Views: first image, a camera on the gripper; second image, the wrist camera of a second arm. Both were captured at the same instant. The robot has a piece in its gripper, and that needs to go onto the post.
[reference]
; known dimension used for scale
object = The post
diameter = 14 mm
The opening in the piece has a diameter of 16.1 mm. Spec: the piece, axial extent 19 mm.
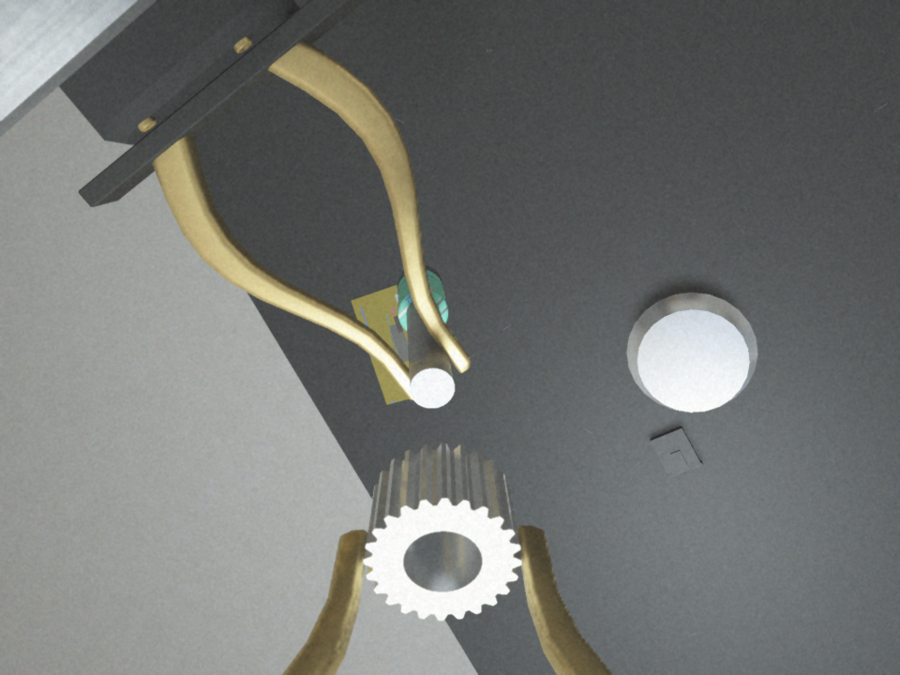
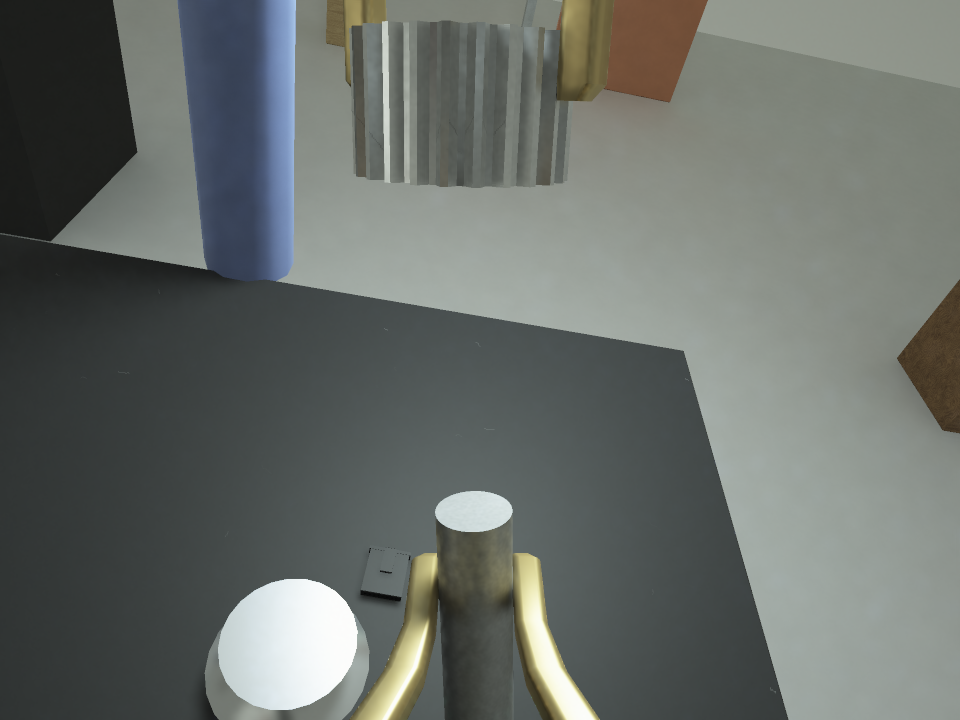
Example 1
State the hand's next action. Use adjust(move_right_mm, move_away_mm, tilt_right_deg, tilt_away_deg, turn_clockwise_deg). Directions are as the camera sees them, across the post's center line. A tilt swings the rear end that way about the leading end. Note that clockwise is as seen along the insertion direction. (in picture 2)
adjust(0.6, 2.8, -3, 2, 0)
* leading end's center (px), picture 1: [441, 501]
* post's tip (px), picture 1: [432, 388]
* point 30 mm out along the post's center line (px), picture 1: [438, 441]
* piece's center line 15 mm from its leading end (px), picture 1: [442, 548]
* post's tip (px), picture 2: [473, 510]
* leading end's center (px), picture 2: [461, 175]
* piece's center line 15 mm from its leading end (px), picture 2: [463, 66]
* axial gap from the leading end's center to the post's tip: 58.5 mm
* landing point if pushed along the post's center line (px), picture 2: [470, 518]
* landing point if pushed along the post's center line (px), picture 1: [428, 381]

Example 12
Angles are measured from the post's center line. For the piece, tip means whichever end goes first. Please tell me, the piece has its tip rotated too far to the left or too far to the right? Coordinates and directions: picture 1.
Too far to the right.
